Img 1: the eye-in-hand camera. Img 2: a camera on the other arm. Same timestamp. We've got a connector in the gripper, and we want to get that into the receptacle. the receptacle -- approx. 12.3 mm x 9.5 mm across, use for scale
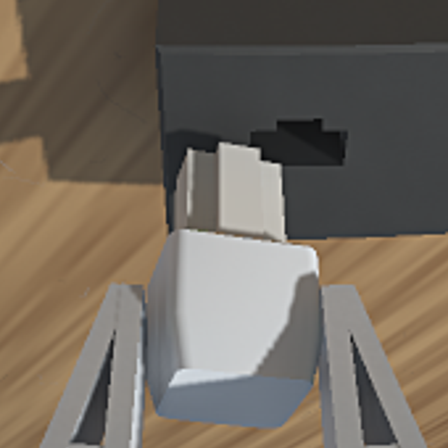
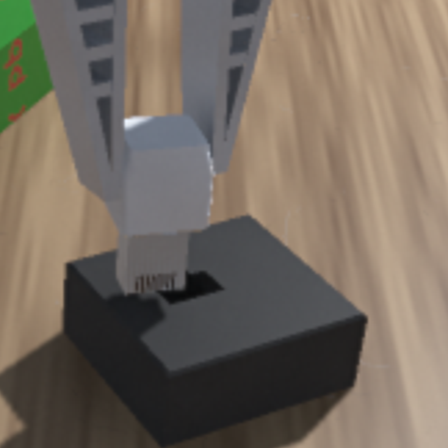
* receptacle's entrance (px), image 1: [297, 148]
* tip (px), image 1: [227, 171]
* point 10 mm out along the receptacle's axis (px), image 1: [302, 211]
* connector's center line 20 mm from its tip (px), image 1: [230, 305]
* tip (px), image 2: [149, 282]
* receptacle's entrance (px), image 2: [188, 287]
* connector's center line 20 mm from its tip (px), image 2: [156, 191]
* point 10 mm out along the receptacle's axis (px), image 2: [192, 244]
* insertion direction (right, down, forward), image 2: [-0.01, 0.83, 0.56]
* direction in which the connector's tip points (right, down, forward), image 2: [0.00, 0.85, 0.53]
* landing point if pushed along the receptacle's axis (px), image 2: [148, 298]
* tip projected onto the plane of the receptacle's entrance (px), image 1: [227, 149]
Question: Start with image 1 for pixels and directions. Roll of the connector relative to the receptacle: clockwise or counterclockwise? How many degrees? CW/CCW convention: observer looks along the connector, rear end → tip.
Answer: 15 degrees clockwise
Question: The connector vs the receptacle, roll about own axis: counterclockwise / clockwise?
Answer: clockwise
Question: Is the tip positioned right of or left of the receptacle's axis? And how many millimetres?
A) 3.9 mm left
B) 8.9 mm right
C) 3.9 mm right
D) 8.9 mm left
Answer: D
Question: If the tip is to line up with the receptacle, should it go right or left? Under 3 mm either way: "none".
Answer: right
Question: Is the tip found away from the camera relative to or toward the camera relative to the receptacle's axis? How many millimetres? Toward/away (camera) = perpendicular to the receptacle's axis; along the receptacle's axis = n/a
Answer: 0.4 mm toward
